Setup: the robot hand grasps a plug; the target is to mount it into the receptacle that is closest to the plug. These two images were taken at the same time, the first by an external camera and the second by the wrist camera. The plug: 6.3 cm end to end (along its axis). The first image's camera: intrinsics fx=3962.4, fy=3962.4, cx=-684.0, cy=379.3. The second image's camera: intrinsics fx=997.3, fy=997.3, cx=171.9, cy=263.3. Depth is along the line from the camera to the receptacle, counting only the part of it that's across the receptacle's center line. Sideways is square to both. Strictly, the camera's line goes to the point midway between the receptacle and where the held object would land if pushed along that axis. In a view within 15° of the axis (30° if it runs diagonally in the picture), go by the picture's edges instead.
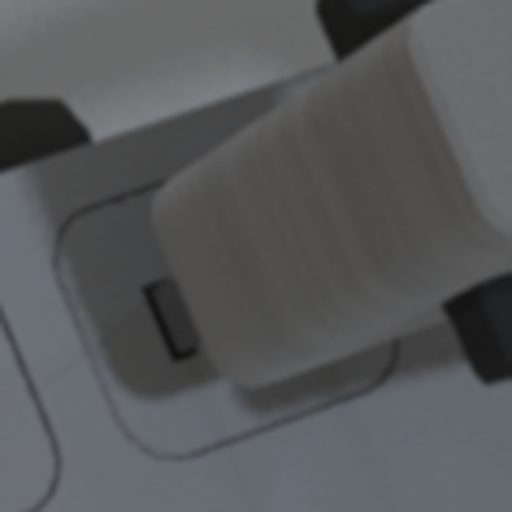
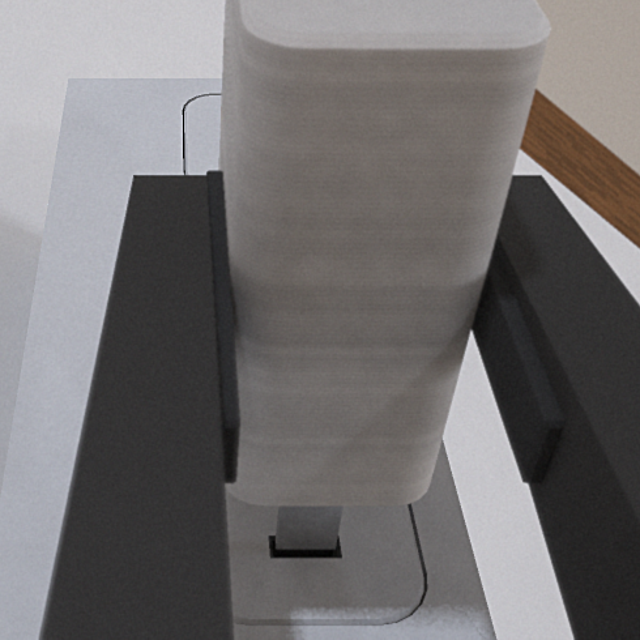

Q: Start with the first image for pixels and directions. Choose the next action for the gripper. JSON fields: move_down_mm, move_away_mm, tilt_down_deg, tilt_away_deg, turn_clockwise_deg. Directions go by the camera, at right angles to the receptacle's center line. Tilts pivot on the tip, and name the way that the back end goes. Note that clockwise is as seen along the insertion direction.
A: {"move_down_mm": 0.0, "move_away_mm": 0.1, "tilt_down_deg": 0, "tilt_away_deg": 0, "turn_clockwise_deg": 0}

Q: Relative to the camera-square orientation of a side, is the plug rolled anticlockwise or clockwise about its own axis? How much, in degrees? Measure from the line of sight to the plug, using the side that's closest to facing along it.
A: clockwise, 10 degrees
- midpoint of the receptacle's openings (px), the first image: (227, 300)
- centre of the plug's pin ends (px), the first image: (227, 300)
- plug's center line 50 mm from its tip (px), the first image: (506, 132)
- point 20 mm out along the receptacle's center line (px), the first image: (330, 239)
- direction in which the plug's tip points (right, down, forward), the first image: [-0.23, 0.25, 0.94]
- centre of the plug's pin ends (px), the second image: (299, 497)
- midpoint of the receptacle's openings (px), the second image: (299, 498)
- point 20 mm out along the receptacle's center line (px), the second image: (315, 374)
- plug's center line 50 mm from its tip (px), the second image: (351, 111)
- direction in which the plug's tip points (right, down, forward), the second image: [0.00, 0.77, 0.64]
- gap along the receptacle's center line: 0 mm
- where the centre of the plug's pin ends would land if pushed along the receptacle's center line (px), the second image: (299, 497)
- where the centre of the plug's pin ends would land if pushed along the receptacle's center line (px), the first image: (226, 300)

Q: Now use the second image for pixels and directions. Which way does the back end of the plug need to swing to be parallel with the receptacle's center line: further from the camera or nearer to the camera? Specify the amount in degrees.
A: 0 degrees
